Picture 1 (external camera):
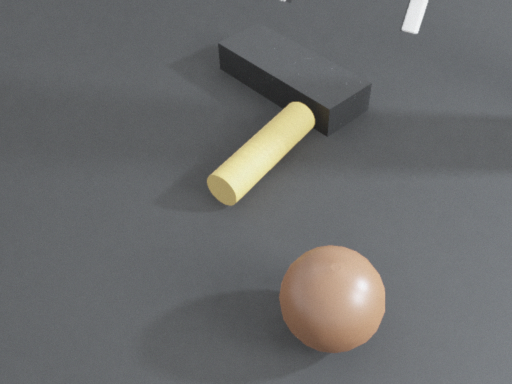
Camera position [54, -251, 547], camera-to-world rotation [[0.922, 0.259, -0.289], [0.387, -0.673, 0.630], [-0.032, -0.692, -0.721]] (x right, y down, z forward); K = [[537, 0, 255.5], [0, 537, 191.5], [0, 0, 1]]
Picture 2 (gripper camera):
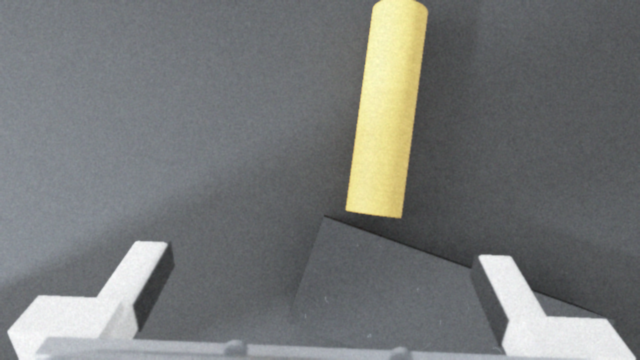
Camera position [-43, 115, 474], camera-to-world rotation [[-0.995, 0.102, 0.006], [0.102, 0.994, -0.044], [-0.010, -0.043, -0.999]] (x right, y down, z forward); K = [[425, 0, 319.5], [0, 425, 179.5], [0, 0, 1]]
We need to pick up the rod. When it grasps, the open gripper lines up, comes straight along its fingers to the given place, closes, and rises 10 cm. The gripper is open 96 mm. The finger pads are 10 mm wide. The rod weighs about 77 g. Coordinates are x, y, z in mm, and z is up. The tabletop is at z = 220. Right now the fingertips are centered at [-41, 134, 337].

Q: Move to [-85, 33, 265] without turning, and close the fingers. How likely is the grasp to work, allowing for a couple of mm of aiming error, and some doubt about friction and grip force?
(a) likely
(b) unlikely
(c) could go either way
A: b

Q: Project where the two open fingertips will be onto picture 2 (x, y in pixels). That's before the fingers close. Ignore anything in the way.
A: [294, 23] and [486, 30]

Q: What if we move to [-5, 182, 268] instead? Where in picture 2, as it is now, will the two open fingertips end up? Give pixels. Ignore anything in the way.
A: [158, 343] and [359, 351]

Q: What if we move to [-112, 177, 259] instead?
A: [378, 305] and [572, 313]

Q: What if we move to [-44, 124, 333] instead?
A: [185, 221] and [475, 232]

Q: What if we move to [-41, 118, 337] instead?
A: [168, 203] and [466, 214]
